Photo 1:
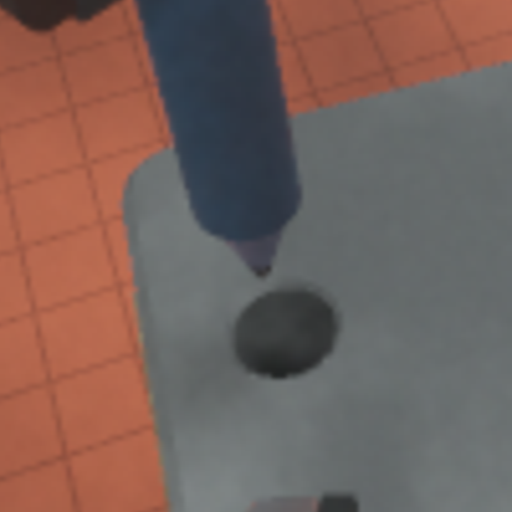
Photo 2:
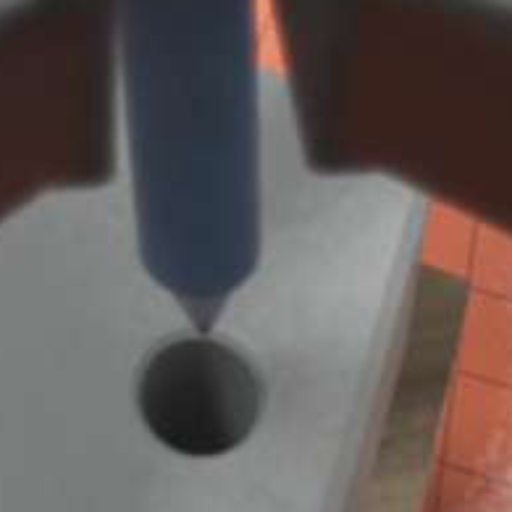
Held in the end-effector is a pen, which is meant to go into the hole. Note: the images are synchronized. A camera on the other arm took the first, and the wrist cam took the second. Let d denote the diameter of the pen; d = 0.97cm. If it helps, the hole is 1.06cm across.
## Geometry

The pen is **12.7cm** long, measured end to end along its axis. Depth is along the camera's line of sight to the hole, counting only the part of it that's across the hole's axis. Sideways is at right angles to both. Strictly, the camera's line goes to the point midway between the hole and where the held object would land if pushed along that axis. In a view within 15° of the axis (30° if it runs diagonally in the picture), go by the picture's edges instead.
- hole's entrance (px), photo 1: (283, 328)
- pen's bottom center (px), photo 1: (263, 274)
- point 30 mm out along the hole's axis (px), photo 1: (222, 136)
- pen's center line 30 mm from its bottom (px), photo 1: (214, 51)
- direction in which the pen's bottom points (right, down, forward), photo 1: [-0.01, 0.62, 0.79]
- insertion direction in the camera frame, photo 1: [0.04, 0.60, 0.80]
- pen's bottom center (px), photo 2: (204, 330)
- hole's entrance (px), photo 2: (199, 391)
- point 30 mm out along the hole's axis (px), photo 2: (206, 171)
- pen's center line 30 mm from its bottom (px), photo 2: (190, 81)
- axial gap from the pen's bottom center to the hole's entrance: 9.6 mm
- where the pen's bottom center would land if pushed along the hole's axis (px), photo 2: (202, 393)
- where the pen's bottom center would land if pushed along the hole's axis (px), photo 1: (280, 328)
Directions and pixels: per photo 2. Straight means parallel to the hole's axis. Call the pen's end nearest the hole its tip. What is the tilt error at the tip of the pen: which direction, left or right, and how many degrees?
Right, 3°
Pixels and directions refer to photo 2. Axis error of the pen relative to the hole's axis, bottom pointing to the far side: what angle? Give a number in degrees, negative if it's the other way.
-1
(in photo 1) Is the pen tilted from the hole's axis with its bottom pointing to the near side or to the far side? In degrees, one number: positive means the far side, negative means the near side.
0
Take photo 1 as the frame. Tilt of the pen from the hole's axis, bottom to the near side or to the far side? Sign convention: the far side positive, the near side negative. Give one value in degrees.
0
